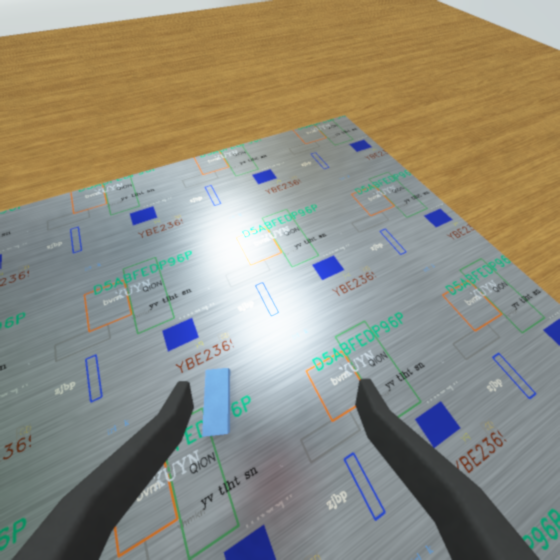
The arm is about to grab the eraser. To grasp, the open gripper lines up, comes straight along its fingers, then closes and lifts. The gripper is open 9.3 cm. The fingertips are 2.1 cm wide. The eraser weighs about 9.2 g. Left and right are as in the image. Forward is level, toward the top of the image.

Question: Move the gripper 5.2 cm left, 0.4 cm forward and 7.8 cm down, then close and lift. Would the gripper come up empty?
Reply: No
